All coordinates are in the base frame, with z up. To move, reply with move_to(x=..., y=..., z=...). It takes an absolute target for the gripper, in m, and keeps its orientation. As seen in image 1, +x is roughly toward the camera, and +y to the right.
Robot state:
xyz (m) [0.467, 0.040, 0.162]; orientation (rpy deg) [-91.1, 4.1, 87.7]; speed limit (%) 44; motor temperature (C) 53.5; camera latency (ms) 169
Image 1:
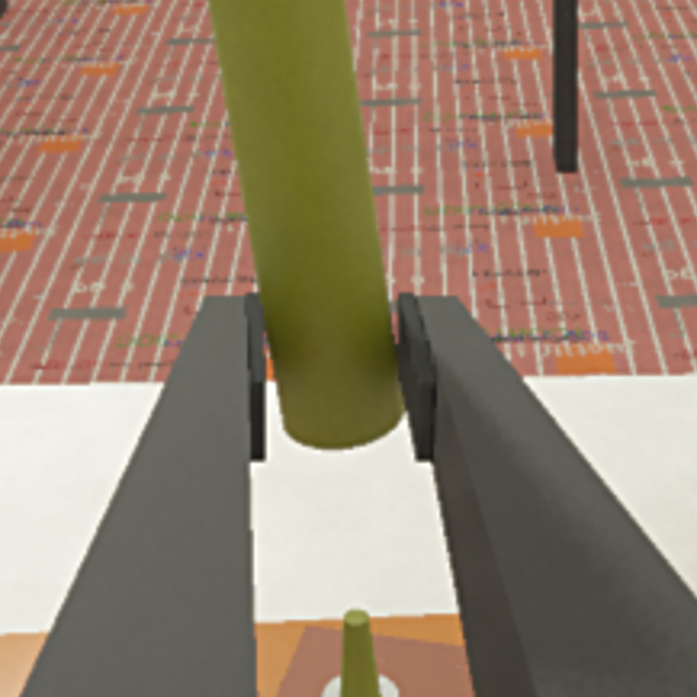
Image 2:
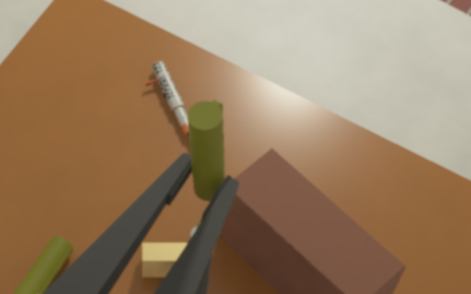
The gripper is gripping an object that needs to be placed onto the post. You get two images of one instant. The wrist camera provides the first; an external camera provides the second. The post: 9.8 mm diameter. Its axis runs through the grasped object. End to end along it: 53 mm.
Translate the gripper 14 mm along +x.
move_to(x=0.481, y=0.040, z=0.162)
